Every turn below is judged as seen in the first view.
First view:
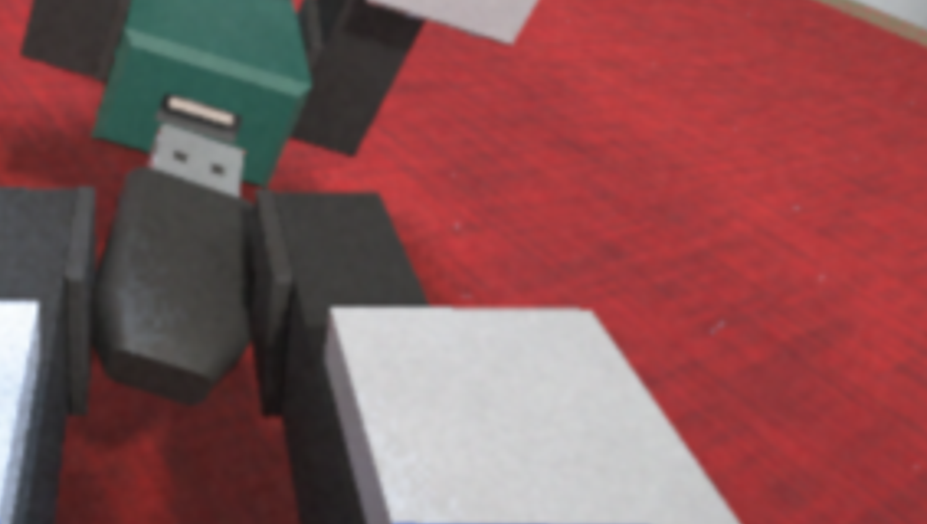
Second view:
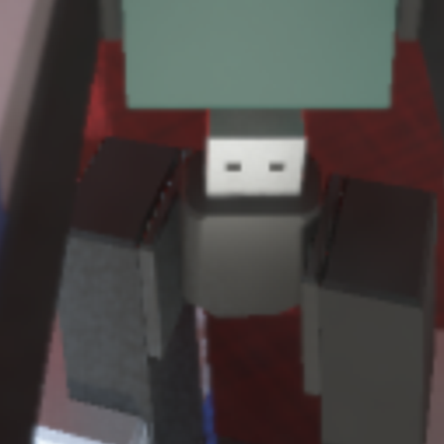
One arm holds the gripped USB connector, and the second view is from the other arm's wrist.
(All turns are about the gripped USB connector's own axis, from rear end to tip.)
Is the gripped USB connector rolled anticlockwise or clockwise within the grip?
Clockwise
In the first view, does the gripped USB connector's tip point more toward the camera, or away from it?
Away
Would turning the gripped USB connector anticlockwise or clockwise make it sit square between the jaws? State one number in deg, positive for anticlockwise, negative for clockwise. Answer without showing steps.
17
